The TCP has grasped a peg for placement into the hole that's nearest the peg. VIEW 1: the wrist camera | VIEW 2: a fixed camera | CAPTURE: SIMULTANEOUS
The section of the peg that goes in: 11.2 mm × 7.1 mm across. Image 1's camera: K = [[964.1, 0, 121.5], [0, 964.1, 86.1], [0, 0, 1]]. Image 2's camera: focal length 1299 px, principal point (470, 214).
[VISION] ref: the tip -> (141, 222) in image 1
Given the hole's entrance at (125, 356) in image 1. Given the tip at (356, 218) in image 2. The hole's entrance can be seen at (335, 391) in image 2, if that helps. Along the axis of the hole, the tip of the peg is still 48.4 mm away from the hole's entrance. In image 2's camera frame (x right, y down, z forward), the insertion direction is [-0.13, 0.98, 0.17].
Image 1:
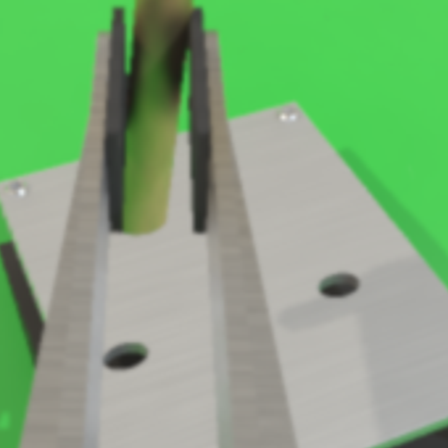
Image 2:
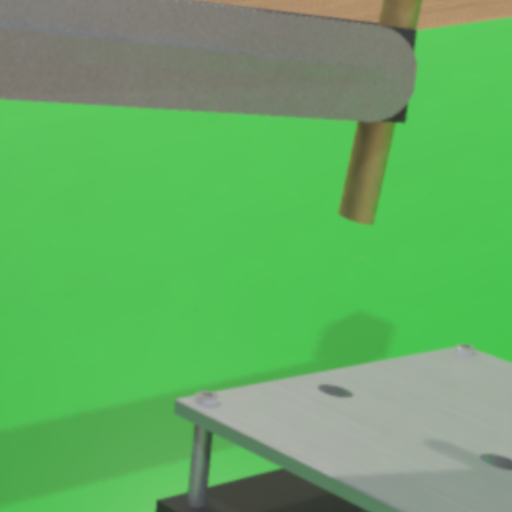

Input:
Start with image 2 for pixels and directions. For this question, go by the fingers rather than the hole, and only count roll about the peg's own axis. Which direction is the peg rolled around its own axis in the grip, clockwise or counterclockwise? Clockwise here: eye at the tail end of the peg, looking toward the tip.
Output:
Counterclockwise
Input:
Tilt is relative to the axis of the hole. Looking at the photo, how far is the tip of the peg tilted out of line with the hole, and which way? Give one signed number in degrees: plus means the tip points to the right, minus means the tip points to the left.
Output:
-5°
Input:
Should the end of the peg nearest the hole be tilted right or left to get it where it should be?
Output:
right
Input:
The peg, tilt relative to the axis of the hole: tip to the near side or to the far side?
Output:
Far side
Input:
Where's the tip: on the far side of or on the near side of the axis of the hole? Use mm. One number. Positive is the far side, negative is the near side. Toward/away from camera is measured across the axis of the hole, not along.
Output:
-4.7
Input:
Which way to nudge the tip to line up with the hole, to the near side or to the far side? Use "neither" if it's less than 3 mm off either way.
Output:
Far side
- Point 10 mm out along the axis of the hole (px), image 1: (124, 330)
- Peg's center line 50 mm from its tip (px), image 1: (162, 15)
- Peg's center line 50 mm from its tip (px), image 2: (396, 28)
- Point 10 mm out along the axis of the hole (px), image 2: (339, 355)
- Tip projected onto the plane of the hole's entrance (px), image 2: (335, 396)
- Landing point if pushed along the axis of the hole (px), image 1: (143, 362)
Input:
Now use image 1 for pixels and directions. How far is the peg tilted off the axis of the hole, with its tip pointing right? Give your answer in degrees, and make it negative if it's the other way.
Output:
-5
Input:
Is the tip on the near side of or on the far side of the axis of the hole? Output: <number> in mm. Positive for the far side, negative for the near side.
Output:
-1.8
